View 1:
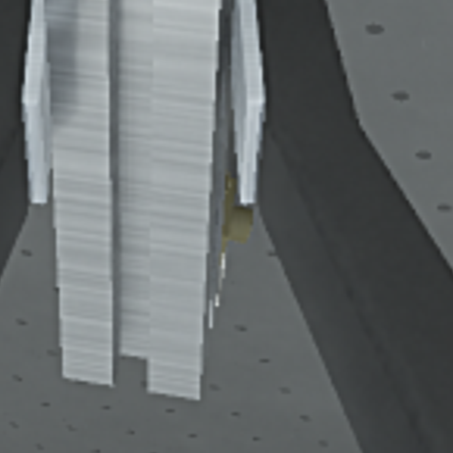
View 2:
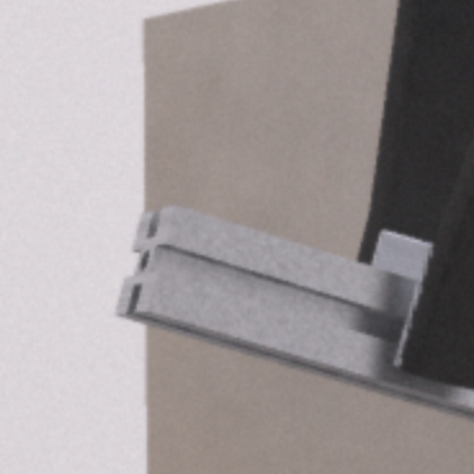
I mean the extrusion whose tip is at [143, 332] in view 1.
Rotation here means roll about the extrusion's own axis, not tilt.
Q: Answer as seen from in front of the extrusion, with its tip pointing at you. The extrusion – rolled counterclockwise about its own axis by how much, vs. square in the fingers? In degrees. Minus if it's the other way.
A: 10

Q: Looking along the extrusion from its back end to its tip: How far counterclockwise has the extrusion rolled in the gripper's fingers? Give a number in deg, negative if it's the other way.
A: -10

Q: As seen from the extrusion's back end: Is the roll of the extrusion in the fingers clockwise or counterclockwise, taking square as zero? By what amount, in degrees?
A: clockwise, 10°

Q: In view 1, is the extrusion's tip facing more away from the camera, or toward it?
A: away
